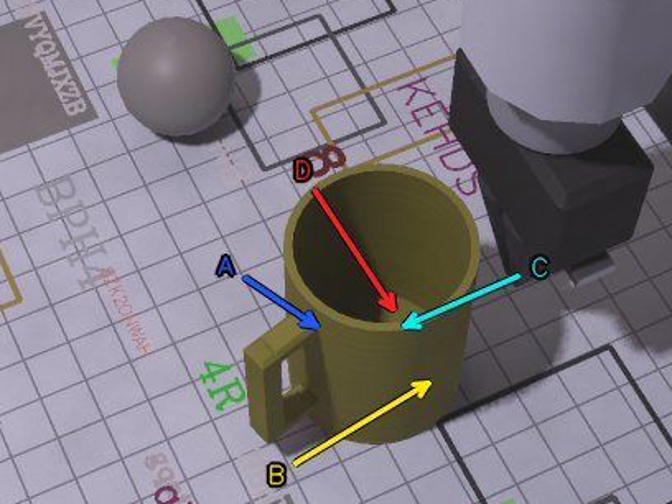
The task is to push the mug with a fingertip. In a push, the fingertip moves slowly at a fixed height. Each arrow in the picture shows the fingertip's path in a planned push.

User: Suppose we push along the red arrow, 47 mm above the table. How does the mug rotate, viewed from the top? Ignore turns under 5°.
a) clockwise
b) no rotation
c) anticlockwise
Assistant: a

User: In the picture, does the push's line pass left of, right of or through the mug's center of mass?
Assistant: Right of it

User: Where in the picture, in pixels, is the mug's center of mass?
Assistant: (366, 325)

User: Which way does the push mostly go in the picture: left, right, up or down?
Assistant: down
